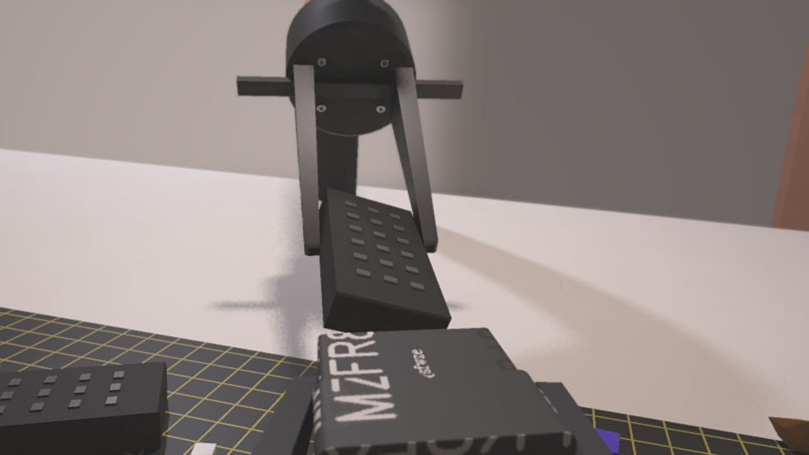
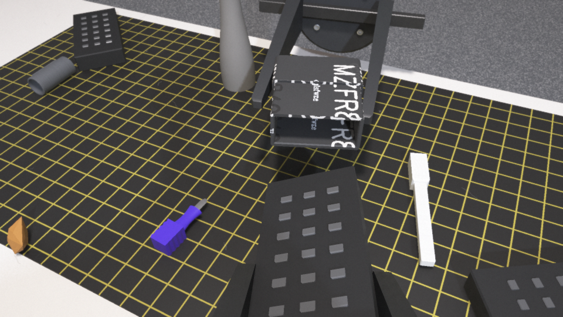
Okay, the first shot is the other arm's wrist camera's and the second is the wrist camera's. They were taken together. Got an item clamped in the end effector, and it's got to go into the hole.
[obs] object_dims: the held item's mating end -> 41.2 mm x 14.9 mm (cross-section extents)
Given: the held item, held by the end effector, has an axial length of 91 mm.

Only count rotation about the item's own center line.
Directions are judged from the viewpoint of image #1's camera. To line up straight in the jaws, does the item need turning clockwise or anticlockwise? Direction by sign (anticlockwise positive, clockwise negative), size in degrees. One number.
17

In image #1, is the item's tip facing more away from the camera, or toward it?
toward
